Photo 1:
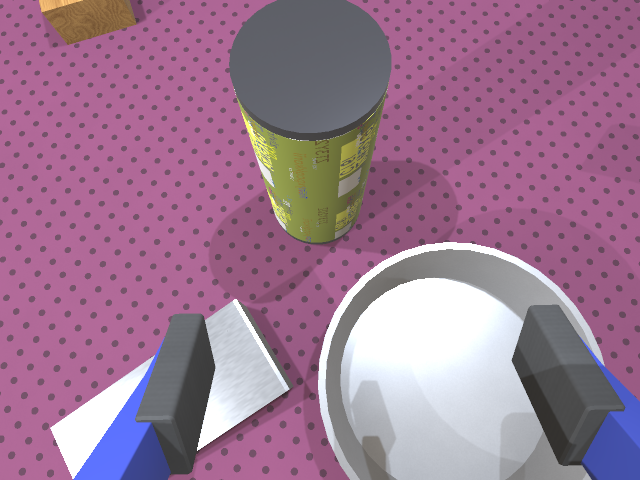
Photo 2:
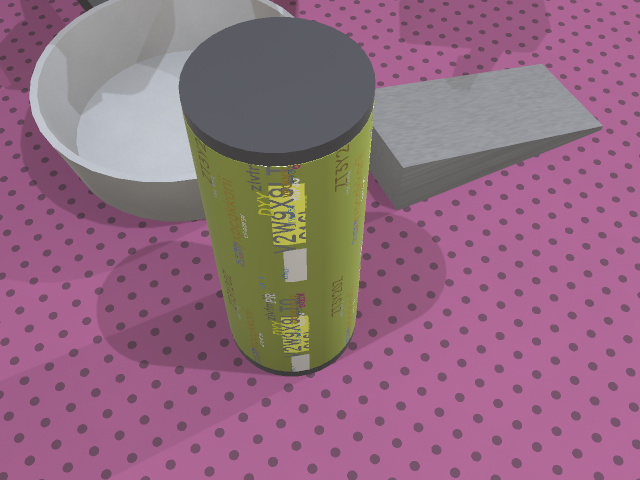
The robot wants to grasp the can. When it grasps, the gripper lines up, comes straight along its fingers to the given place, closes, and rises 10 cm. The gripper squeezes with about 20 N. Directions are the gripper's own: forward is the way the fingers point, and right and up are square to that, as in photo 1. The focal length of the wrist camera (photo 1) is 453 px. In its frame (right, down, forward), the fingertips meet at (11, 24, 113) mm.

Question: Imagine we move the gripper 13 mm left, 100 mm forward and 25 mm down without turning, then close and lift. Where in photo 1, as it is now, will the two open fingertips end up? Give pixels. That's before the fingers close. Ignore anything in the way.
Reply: (232, 218) and (397, 214)

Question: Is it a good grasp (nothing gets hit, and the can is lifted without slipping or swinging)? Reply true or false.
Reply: false

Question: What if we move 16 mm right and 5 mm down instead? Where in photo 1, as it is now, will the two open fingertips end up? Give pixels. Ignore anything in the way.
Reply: (275, 352) and (577, 345)

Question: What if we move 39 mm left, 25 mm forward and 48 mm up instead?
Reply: (35, 125) and (360, 116)

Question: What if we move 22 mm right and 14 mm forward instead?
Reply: (299, 302) and (580, 295)

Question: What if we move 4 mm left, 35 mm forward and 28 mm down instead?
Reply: (230, 321) and (451, 316)

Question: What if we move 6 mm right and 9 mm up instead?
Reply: (228, 315) and (551, 308)

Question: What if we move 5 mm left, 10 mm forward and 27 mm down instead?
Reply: (213, 380) and (468, 374)

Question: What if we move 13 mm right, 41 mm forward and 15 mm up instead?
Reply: (270, 205) and (522, 199)

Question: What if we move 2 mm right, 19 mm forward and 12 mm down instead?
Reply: (234, 321) and (492, 315)
